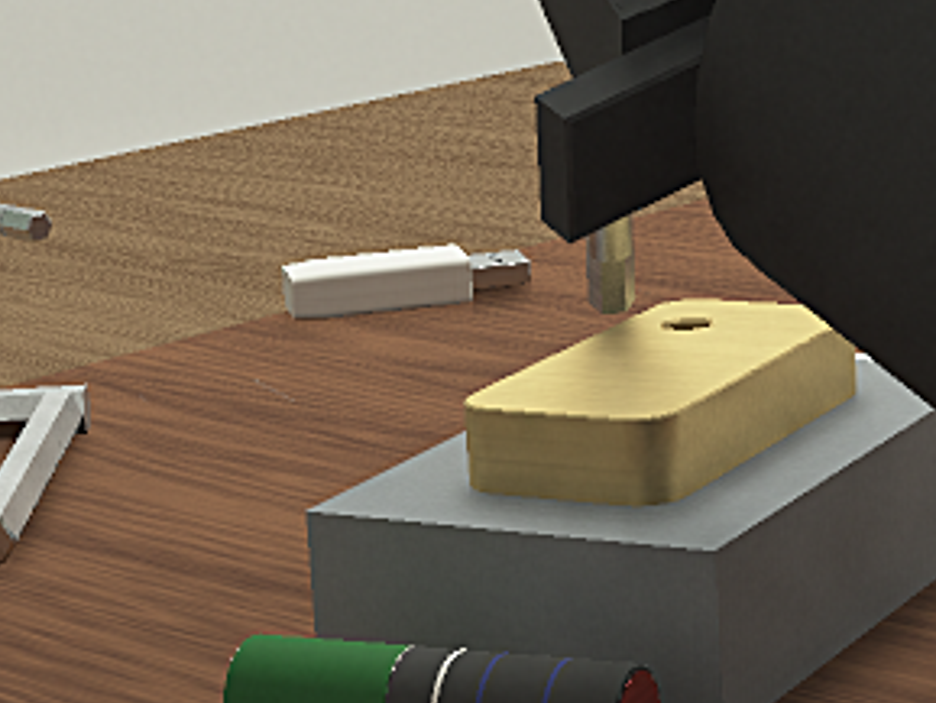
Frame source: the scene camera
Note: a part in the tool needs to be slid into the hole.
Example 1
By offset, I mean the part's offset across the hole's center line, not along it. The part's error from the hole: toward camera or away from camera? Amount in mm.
Away from camera, 6 mm.
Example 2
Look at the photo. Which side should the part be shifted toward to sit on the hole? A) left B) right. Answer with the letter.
B
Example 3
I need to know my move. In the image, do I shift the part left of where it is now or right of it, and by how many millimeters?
Right of it, 10 mm
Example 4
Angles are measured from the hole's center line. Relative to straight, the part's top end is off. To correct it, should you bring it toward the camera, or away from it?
away
